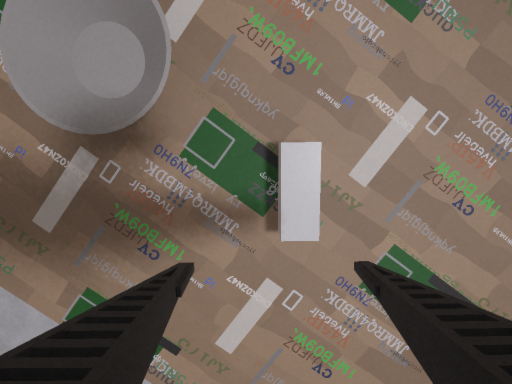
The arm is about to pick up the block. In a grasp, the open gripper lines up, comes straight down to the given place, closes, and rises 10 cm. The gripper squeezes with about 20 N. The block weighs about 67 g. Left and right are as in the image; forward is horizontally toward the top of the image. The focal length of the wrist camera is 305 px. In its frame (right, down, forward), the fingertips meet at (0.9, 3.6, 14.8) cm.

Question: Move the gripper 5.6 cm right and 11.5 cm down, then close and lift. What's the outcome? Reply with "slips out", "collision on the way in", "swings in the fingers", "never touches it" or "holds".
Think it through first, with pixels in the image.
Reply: Open fingertips: (286, 214) and (376, 213)
Their height above the table: 1.3 cm
Way in: a finger hits the block at (286, 217).
Answer: collision on the way in
